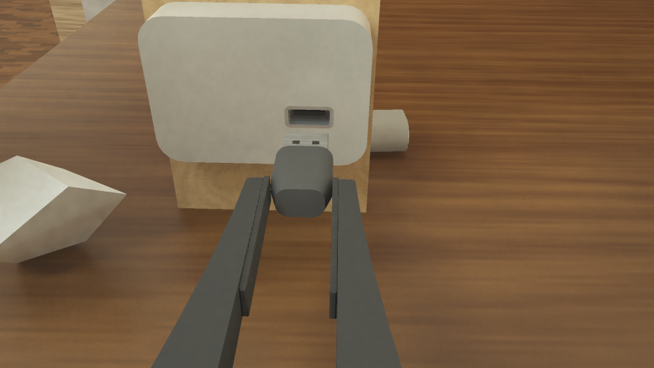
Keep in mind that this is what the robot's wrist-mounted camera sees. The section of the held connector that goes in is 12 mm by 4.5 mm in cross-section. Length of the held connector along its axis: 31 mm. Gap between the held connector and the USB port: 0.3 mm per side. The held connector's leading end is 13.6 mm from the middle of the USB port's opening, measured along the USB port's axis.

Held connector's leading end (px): (307, 139)
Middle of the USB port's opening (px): (309, 117)
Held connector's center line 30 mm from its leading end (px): (300, 202)
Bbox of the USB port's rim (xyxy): [288, 109, 330, 125]
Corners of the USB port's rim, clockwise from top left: (288, 109), (330, 110), (329, 125), (288, 124)
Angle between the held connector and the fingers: 0°
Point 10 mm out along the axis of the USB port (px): (307, 133)
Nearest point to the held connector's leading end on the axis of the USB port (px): (306, 139)
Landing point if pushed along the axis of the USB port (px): (309, 117)
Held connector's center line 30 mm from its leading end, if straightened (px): (300, 202)
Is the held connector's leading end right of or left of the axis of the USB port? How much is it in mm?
Right, 0.2 mm
